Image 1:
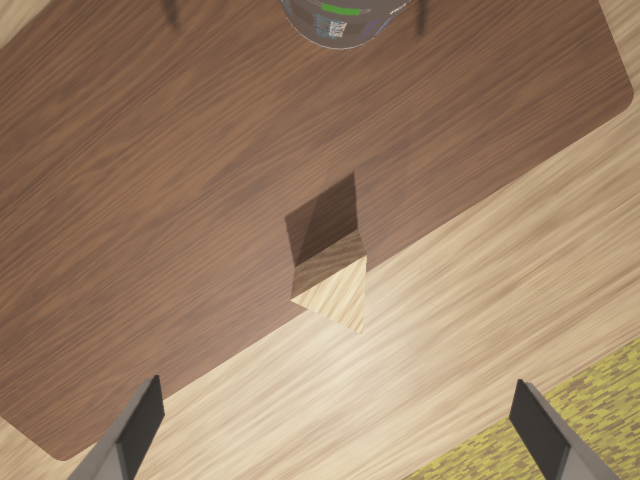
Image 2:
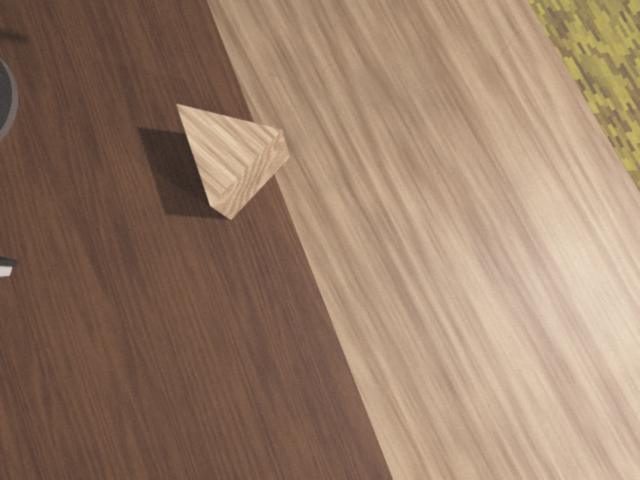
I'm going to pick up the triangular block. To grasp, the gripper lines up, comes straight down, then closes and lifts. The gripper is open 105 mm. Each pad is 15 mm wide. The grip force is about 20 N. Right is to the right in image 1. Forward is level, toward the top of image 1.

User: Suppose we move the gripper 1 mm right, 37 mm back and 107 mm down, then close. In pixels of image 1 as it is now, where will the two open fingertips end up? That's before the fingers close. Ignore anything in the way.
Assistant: (240, 314) and (417, 317)

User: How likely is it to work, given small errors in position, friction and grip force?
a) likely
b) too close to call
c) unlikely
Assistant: b
